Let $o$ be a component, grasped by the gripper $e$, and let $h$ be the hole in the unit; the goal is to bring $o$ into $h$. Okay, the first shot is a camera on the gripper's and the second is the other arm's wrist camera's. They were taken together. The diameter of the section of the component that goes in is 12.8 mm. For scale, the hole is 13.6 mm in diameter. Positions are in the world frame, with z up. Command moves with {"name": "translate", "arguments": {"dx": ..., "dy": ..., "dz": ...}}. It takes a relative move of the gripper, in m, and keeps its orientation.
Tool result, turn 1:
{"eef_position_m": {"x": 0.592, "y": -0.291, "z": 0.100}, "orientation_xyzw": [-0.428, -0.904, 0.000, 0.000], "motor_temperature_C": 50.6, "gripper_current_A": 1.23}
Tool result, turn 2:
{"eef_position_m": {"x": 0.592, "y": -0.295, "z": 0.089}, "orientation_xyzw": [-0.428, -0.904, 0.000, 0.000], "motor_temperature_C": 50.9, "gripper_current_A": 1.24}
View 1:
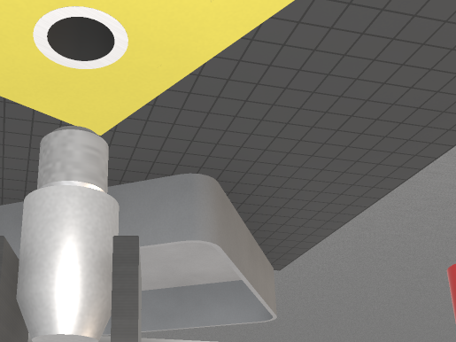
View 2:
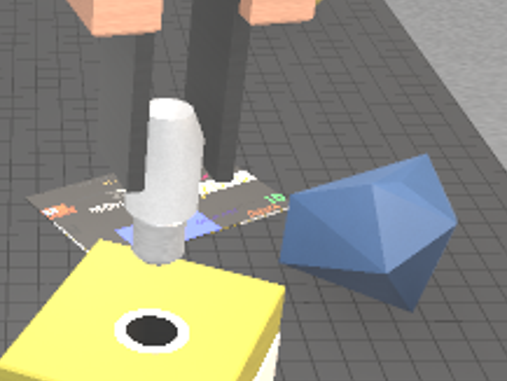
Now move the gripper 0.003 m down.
{"name": "translate", "arguments": {"dx": 0.000, "dy": 0.000, "dz": -0.003}}
